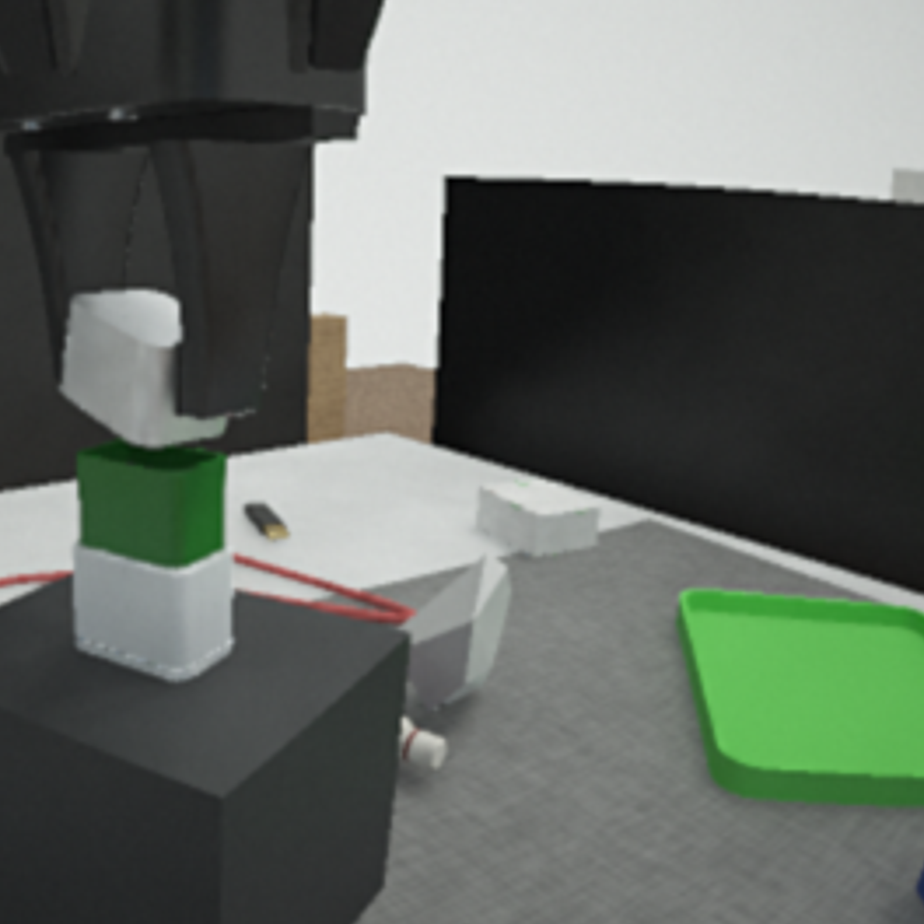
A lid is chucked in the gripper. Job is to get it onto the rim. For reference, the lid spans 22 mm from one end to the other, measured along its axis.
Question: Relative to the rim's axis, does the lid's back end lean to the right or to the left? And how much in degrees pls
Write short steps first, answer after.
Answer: Lower end at (141, 409)
20 mm back along its center line: (153, 325)
If it were straight, that would be at (141, 320)
The difference has a component of 11.7 px to the right
At about 4.58 px/mm, that's 11.7 / 4.58 = 2.6 mm
Its back end leans asin(2.6 / 20) = 7° that way, so its lower end points to the left
Answer: 7° right
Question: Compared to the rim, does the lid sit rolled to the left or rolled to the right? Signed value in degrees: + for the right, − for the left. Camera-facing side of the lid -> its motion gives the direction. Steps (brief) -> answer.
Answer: Across its lower end, its midline runs from (93, 417) to (185, 402)
Matched to the rim, that would run from (104, 423) to (175, 397)
So it's rolled about 16° to the left
Answer: -16
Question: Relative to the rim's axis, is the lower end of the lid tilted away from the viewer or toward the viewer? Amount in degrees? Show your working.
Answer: If it were straight, the lid would be seen about 78° from end-on
It's seen about 68° from end-on
Its back end leans 78 - 68 = 10° toward the viewer, so its lower end points away from the viewer
Answer: 10° away
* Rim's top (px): (151, 454)
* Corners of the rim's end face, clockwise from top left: (71, 453), (126, 436), (232, 455), (179, 475)
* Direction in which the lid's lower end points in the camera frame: [-0.16, 0.91, 0.38]
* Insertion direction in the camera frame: [-0.02, 0.97, 0.23]
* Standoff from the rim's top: 9.0 mm
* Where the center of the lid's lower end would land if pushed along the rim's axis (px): (141, 448)
